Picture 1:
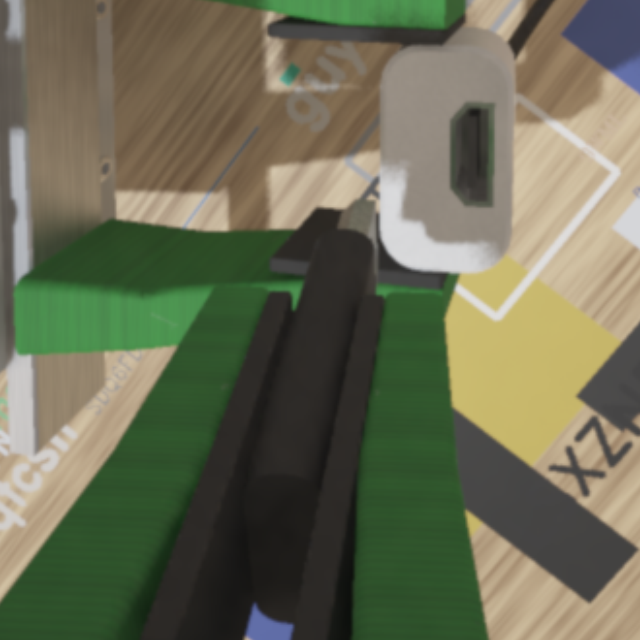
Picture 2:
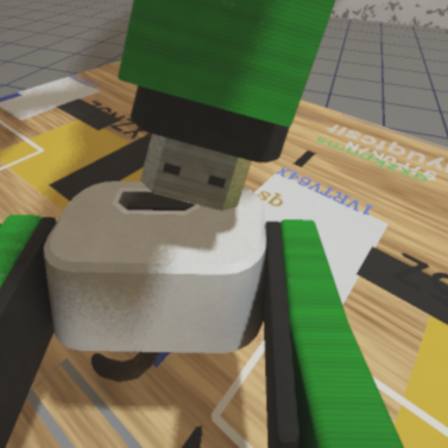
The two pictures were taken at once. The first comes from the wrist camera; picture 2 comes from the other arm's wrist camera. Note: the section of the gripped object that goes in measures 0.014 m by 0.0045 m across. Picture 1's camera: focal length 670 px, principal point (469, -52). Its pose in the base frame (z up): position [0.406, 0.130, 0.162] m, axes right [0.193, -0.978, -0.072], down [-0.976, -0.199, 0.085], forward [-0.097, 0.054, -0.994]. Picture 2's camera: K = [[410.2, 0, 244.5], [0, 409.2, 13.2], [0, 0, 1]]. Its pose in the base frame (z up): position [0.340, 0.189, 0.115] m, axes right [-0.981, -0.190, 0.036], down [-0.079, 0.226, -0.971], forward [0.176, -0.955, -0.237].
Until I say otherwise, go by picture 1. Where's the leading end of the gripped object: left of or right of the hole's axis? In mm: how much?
10.9 mm left
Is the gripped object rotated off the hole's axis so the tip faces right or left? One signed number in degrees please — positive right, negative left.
-8
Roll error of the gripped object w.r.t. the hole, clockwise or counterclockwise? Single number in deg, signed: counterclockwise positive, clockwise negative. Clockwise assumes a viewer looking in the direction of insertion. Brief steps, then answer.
Across its tip, its midline runs from (343, 240) to (376, 241)
Matched to the hole, that would run from (343, 240) to (376, 240)
So it's rolled about 2° clockwise
Answer: -2
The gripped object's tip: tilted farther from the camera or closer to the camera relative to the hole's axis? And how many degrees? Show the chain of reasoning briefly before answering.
Tip at (360, 240)
30 mm back along its center line: (305, 477)
If it were straight, that would be at (280, 405)
The difference has a component of 67.9 px farther from the camera
At about 10.14 px/mm, that's 67.9 / 10.14 = 6.7 mm
Its rear end leans asin(6.7 / 30) = 13° that way, so its tip points closer to the camera
Answer: 13° closer
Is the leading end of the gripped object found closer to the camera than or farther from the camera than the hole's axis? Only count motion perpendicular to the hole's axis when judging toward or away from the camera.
Farther
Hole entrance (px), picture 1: (472, 154)
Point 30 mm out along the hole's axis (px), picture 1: (451, 258)
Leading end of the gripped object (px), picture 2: (189, 193)
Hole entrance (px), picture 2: (158, 201)
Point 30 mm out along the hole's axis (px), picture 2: (152, 43)
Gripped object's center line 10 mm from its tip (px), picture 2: (207, 129)
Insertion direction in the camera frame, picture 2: [-0.02, 0.97, 0.24]
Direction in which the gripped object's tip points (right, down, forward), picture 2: [-0.27, 0.95, 0.17]
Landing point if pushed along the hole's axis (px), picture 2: (190, 267)
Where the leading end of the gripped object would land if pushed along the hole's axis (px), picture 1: (380, 199)
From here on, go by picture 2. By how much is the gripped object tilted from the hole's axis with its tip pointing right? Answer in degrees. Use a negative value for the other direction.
-15
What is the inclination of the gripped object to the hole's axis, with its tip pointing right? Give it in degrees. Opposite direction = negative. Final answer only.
-15
